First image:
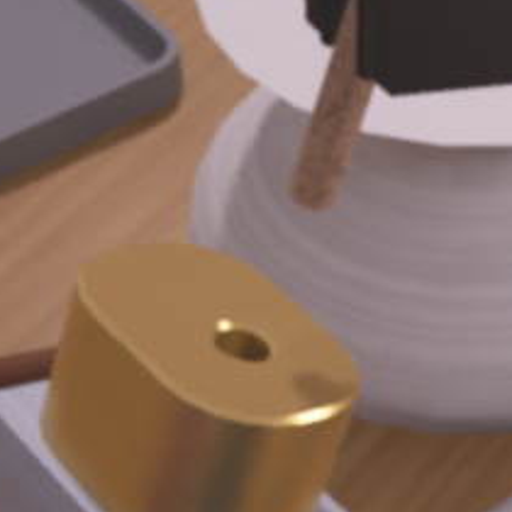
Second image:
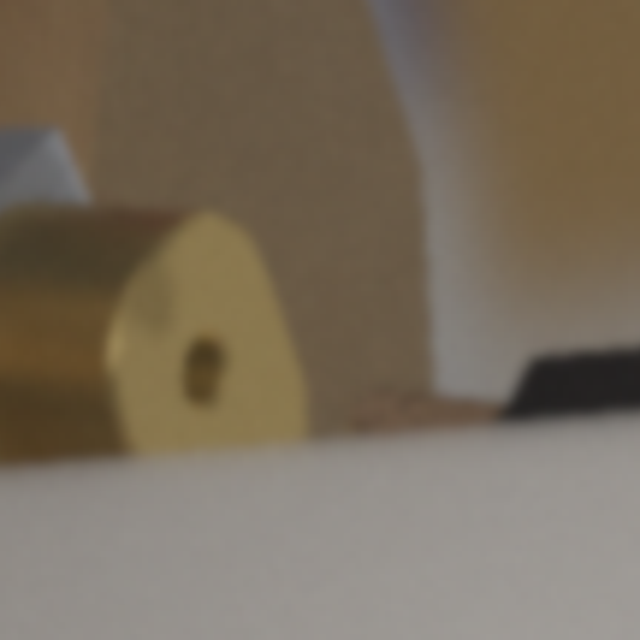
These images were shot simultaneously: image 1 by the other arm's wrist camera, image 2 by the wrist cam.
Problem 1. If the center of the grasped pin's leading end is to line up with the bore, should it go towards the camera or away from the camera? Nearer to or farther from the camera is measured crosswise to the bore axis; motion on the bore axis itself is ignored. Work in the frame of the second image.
Away

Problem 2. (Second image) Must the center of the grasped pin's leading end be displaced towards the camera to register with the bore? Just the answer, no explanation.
No

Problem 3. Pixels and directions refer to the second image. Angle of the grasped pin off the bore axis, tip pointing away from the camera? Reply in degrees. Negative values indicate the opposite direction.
0
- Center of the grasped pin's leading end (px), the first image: [309, 201]
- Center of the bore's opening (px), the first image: [243, 341]
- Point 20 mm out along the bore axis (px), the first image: [291, 193]
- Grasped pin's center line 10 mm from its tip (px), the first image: [335, 124]
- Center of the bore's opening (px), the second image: [207, 371]
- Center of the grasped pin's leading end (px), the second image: [361, 415]
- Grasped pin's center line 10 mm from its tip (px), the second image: [460, 427]
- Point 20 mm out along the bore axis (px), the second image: [391, 392]
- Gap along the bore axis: 19 mm
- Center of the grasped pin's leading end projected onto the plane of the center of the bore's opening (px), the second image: [189, 394]
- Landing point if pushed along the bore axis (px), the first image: [264, 336]

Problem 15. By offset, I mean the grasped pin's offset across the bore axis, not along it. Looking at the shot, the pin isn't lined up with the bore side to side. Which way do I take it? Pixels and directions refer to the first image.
Left
